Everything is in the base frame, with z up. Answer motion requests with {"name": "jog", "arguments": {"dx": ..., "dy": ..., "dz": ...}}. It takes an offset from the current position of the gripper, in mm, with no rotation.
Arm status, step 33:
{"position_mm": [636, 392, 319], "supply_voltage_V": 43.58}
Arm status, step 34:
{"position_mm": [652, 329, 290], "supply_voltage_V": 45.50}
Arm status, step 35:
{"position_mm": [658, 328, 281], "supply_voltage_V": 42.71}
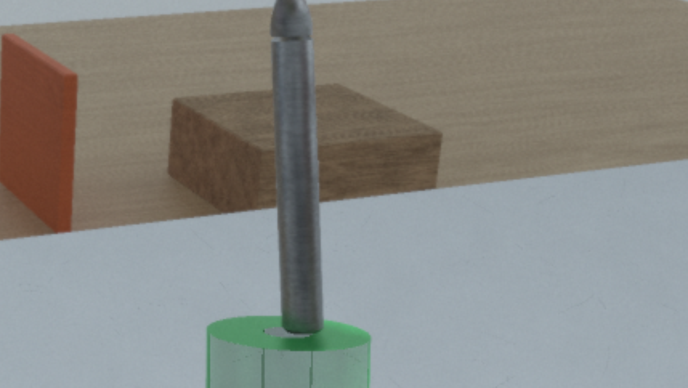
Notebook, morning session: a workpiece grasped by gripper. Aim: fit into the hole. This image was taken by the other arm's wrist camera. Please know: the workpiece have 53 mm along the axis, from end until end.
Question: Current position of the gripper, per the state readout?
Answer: [658, 328, 281]

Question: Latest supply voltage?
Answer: 42.71 V

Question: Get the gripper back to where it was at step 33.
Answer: {"name": "jog", "arguments": {"dx": -22, "dy": 64, "dz": 38}}
